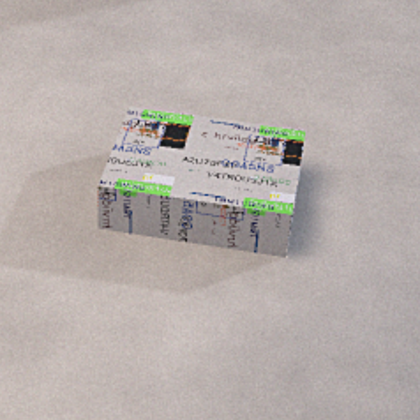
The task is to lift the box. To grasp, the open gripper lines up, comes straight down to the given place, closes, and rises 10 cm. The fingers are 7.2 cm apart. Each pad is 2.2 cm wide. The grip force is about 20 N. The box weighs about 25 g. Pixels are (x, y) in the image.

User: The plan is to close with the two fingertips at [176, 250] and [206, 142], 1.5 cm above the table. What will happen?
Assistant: A finger hits the box on the way in.
